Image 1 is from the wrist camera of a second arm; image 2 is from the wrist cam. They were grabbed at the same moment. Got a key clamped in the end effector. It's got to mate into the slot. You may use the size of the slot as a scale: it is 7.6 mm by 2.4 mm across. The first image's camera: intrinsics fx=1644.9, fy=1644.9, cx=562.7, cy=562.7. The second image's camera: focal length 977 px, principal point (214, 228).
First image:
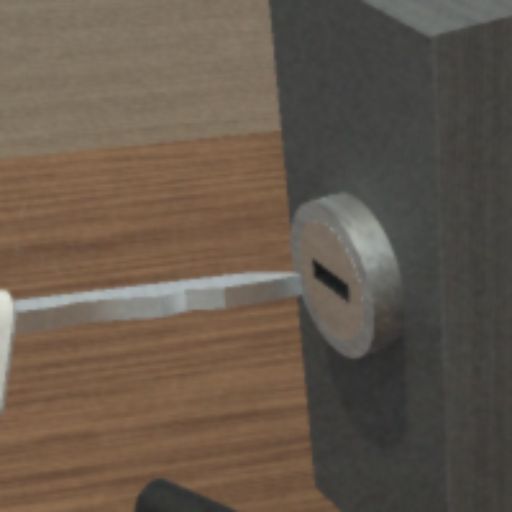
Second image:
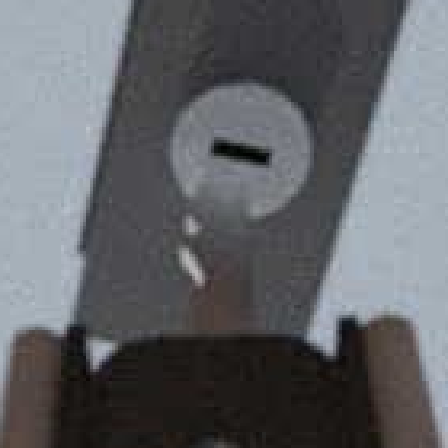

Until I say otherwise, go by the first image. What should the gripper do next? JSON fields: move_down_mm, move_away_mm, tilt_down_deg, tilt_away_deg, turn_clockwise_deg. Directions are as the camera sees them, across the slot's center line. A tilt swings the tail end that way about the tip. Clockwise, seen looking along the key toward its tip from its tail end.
{"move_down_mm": 0.9, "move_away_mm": 3.9, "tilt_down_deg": 9, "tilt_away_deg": 6, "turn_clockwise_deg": 16}
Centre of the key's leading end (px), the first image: (295, 283)
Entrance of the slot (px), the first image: (331, 281)
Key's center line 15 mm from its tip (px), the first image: (162, 299)
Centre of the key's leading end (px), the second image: (215, 181)
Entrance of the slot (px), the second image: (241, 152)
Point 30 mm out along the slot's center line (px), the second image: (266, 228)
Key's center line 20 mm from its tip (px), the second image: (215, 268)
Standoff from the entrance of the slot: 6 mm
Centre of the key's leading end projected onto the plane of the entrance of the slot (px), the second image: (213, 169)
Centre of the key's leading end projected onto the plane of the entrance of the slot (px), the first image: (343, 268)
